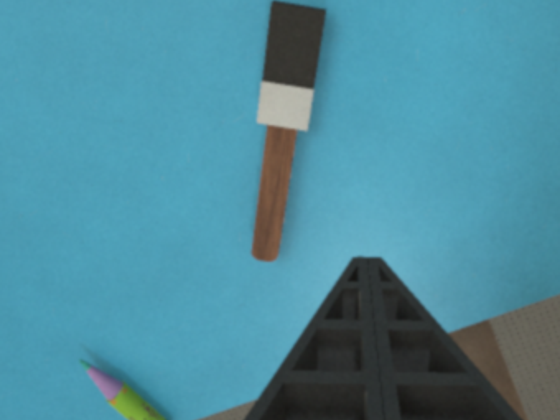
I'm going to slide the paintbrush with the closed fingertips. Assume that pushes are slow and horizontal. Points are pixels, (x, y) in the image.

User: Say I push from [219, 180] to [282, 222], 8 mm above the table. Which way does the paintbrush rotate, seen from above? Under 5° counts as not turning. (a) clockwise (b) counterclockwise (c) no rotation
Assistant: b
